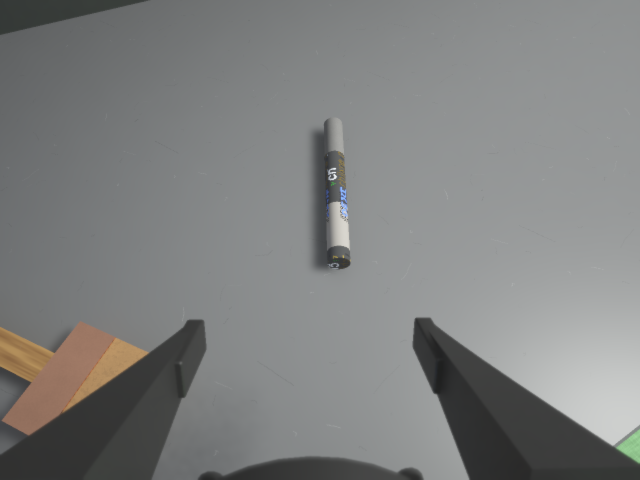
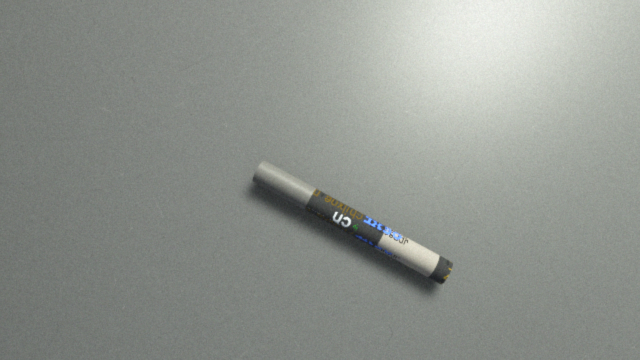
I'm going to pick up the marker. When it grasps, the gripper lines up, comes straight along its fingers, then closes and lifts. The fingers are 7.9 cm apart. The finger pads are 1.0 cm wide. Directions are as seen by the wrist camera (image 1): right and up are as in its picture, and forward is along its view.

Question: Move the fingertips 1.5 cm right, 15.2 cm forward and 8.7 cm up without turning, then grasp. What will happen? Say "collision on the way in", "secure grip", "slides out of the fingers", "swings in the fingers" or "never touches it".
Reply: never touches it

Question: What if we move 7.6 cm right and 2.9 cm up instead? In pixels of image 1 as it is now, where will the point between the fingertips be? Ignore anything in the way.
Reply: (508, 258)

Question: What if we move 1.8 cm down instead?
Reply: (310, 381)

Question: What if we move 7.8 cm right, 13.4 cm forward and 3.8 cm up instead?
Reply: (425, 237)

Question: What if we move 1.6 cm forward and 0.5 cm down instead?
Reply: (311, 336)

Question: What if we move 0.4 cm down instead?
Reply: (310, 342)

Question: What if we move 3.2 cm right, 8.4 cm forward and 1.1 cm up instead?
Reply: (368, 282)

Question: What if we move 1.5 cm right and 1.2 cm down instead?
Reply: (350, 365)

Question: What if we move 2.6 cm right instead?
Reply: (379, 333)
